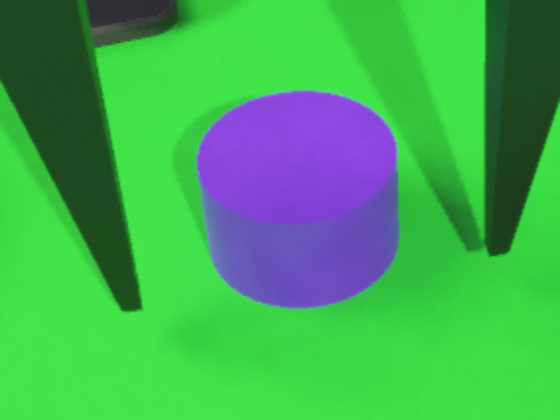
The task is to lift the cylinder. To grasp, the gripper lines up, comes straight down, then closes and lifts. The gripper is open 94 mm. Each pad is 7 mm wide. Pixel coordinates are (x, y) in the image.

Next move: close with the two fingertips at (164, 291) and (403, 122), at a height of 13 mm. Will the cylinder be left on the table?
No
